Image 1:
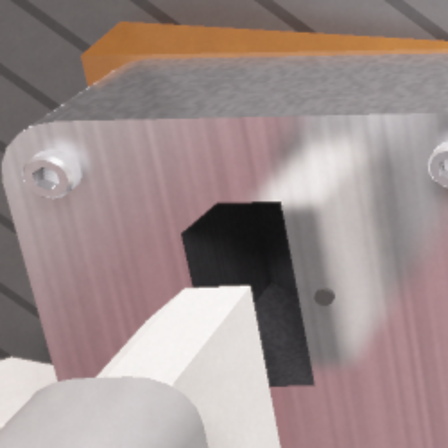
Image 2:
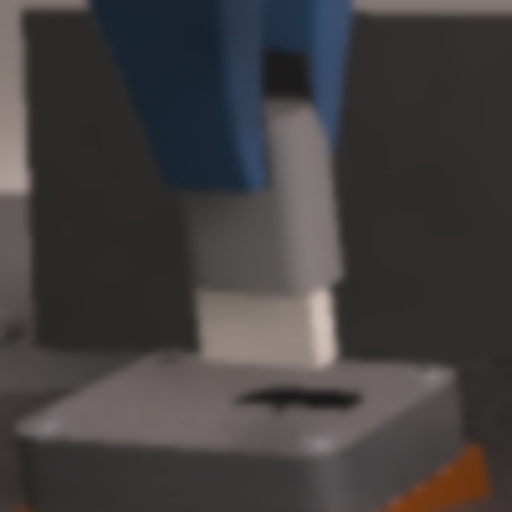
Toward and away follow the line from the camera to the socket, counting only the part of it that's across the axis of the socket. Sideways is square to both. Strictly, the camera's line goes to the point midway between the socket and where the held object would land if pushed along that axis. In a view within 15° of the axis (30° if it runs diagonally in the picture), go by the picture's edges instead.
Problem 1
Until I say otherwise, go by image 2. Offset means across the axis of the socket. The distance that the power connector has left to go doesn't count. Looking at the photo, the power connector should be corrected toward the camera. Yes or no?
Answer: Yes
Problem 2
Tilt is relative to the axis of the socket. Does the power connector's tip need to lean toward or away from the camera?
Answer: It needs to lean toward the camera.
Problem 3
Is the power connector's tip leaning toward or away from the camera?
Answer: It's leaning away from the camera.
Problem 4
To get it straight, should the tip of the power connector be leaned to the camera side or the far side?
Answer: Lean it 2° to the camera side.
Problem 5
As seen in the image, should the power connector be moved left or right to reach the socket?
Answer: Right
